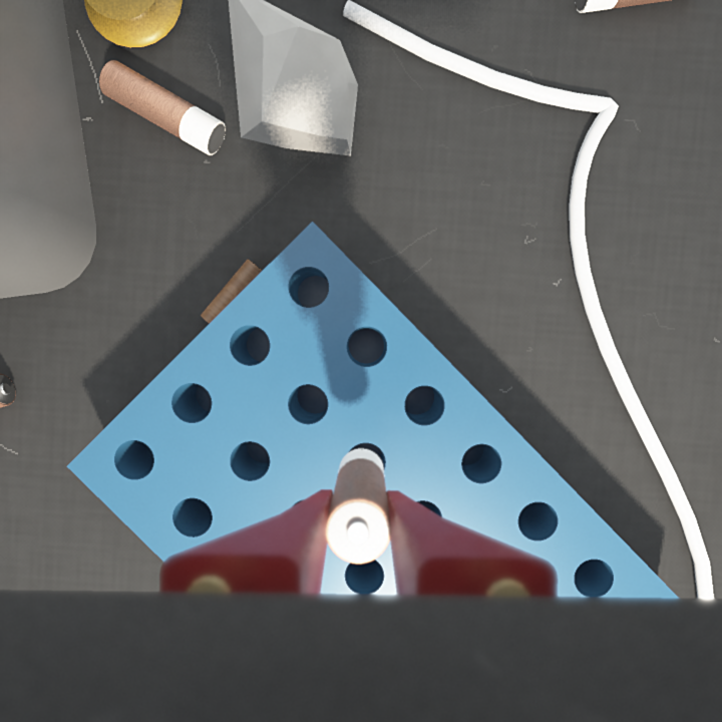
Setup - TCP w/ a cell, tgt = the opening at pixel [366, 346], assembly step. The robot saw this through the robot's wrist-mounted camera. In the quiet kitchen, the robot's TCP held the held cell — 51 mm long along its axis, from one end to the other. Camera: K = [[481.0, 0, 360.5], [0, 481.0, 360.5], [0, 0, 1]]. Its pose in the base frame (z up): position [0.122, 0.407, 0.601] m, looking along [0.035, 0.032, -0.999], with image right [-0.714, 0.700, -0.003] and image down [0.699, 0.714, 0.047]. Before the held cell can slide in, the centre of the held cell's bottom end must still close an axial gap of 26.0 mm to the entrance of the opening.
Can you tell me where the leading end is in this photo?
(361, 470)
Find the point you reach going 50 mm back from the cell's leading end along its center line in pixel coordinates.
(358, 532)
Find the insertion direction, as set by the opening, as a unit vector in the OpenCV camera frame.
[0.00, -0.05, 1.00]
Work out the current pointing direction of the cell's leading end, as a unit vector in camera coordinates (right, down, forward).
[0.01, -0.04, 1.00]
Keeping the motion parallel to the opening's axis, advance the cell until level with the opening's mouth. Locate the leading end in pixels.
(361, 451)
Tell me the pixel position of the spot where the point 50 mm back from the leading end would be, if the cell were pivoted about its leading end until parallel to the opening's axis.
(360, 533)
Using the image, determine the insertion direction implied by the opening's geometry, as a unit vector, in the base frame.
[0.00, 0.00, -1.00]
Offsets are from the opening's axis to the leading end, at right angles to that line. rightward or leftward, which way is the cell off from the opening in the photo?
leftward
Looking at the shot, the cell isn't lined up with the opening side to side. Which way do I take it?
Right
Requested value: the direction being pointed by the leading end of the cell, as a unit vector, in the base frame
[0.00, 0.01, -1.00]
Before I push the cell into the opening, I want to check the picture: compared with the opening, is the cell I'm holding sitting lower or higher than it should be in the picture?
lower
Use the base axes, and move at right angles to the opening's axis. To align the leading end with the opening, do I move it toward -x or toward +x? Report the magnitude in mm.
-x, 29.0 mm
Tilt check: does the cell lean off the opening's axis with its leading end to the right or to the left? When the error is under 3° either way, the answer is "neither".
neither
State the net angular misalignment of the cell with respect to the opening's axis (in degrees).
1°
